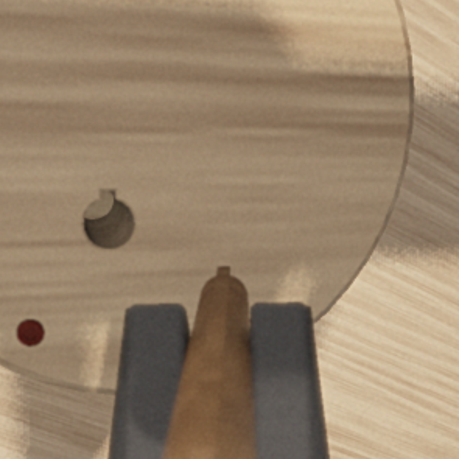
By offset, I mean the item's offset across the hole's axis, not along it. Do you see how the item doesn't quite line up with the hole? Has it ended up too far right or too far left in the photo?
It's ended up too far right.

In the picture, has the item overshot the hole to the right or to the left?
It has overshot to the right.

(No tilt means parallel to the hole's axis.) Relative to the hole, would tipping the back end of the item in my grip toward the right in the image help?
Yes

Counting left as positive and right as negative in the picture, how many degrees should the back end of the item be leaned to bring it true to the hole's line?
-15°

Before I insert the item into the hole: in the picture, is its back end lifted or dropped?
Lifted

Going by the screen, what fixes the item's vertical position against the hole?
Bring it higher

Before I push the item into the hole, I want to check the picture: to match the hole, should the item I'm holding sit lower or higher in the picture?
higher

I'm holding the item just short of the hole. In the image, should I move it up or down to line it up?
up
